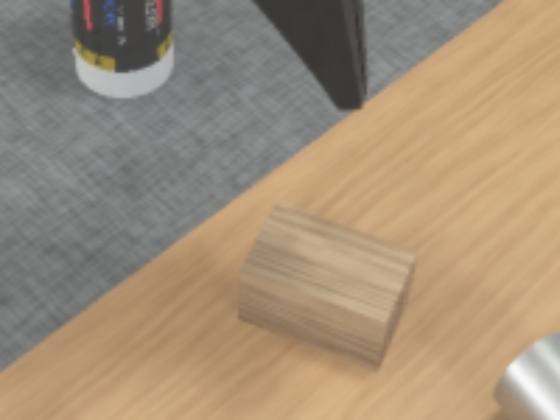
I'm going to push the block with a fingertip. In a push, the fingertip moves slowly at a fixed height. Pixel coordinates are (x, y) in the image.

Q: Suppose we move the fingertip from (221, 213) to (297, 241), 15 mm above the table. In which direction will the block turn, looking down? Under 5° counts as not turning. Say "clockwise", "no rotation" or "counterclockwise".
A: clockwise
